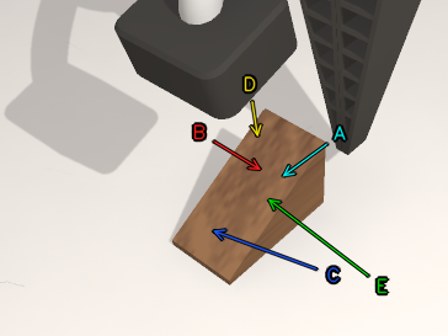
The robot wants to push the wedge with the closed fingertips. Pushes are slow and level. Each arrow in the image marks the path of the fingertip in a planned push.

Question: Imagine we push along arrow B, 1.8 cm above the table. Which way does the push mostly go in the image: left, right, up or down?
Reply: right

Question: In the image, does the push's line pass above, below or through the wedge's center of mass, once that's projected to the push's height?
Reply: Above it

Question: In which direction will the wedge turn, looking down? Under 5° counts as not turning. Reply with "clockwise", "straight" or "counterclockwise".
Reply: clockwise
